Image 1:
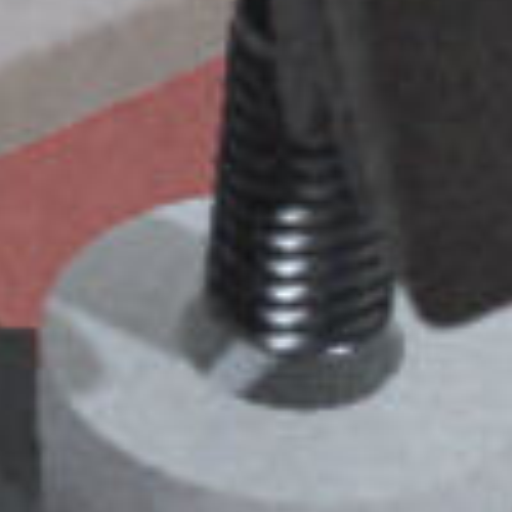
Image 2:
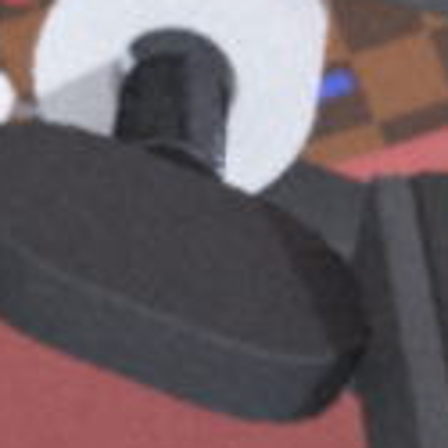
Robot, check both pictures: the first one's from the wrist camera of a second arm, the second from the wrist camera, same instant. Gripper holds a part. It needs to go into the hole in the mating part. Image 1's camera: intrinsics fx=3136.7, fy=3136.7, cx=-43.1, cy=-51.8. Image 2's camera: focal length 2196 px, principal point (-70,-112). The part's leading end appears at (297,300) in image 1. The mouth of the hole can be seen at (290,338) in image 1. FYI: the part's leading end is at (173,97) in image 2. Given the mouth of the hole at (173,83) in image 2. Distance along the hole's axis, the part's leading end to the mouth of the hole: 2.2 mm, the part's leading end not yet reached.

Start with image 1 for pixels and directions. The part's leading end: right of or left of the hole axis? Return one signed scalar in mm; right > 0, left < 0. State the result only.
0

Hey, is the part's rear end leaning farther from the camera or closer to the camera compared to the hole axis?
Closer

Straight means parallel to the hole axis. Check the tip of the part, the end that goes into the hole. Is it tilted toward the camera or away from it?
Away from it
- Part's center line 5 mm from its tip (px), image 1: (309,204)
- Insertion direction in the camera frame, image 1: [-0.02, 0.86, 0.51]
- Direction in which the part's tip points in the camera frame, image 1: [-0.04, 0.82, 0.57]
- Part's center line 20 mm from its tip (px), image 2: (156,234)
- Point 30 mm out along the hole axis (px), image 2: (113,293)
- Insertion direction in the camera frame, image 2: [0.22, -0.34, 0.92]
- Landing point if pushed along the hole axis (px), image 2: (177,84)
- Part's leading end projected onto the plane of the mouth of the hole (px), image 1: (293,342)
